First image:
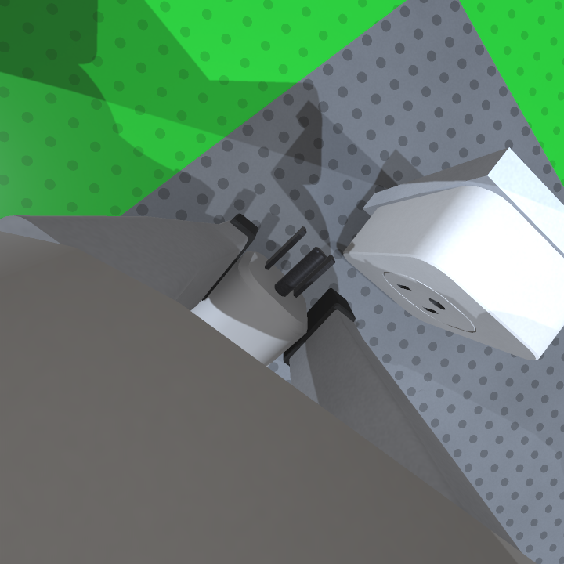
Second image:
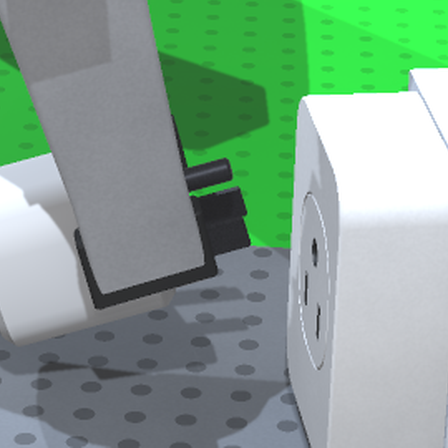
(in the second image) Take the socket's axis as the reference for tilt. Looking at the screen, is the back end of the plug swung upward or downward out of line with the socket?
downward
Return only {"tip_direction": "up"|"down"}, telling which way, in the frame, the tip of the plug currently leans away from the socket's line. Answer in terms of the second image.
{"tip_direction": "up"}
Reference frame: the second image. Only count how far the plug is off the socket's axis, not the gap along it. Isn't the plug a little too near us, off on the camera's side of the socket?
No
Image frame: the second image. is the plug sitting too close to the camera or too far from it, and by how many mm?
too far from the camera, 33 mm
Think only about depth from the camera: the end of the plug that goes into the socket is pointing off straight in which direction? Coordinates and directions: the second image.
Toward the camera
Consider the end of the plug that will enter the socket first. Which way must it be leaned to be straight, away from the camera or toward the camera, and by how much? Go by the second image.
Away from the camera, 13°
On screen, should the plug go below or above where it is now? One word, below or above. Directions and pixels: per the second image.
below
